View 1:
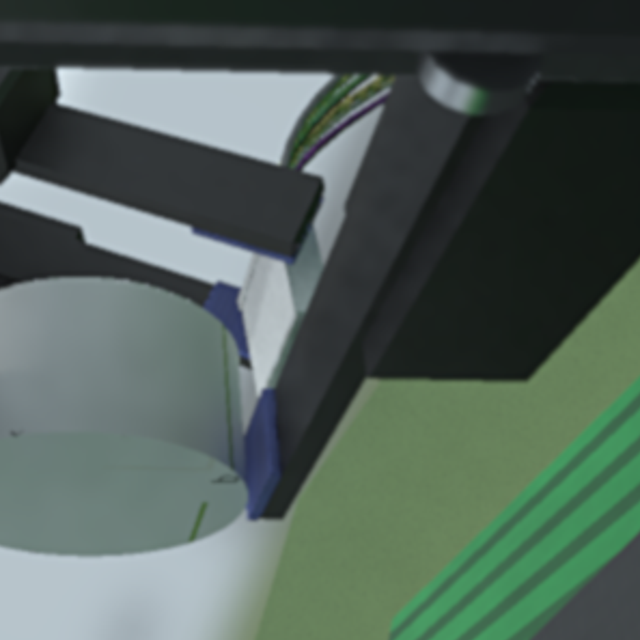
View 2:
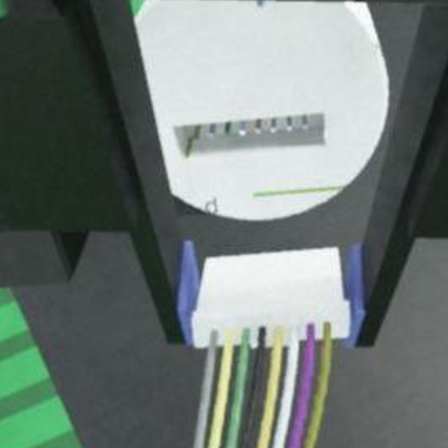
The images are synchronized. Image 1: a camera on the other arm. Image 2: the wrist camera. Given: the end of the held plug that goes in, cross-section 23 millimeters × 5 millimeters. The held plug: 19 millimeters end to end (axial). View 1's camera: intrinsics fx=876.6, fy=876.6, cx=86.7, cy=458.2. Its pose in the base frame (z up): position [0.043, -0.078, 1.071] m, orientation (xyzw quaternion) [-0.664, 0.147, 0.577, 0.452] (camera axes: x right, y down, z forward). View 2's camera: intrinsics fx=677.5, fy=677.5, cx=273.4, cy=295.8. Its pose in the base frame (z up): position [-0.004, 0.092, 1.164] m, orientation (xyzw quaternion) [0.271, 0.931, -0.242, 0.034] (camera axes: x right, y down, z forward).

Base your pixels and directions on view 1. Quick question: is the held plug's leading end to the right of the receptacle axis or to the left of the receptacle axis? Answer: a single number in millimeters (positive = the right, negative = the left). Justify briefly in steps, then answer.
Leading end at (293, 360), receptacle at (120, 364)
Gap along the axis ≈ 2.0 mm
Pushed straight in, it lands at (294, 373)
Its miss has a component of 173.7 px to the right
Scale that way ≈ 7.42 px/mm
Offset = 173.7 / 7.42 = 23.4 mm
Final answer: 23.4
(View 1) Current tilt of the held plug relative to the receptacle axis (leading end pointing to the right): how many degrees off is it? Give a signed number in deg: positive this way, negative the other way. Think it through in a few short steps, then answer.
Leading end at (293, 360)
10 mm back along its center line: (281, 300)
If it were straight, that would be at (287, 300)
The difference has a component of 6.4 px to the left
At about 7.17 px/mm, that's 6.4 / 7.17 = 0.9 mm
Its tail end leans asin(0.9 / 10) = 5° that way, so its leading end points to the right
Final answer: 5
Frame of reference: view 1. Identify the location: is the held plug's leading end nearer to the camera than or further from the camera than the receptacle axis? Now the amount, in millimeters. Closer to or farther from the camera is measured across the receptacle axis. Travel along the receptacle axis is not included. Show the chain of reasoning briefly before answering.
View 1: leading end at (293, 360), receptacle at (120, 364)
View 2: leading end at (273, 264), receptacle at (249, 136)
Let g be the gap along the axis, d the offset away from view 1's camera, and s the offset to the right in view 1
s ≈ 23.4 mm
In view 1 it looks 0.5 mm out along the axis: 0.86 g - 0.51 d + 0.06 s = 0.5
In view 2 it looks 6.0 mm across the axis (right is positive): 1.0 d + 0.04 s = 6.0
Solving: g = 2.0 mm, d = 5.1 mm
Final answer: further, 5.1 mm
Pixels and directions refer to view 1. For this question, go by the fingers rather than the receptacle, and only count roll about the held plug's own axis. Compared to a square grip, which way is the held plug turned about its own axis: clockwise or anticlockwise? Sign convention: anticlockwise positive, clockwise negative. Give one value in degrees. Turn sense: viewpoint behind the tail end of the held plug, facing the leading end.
7
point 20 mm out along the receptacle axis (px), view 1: (120, 245)
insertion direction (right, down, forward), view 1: [-0.02, 0.91, -0.42]
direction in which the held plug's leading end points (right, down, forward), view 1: [0.07, 0.91, -0.41]
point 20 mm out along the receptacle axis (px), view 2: (244, 203)
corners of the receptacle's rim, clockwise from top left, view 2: (172, 126), (324, 112), (326, 146), (179, 158)
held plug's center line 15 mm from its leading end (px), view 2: (271, 314)
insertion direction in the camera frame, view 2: [0.01, -0.63, 0.77]
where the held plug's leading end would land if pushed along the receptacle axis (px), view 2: (273, 258)
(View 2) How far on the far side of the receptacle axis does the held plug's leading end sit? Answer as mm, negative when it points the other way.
23.5
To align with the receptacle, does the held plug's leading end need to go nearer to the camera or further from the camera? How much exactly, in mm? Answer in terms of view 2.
nearer, 23.5 mm
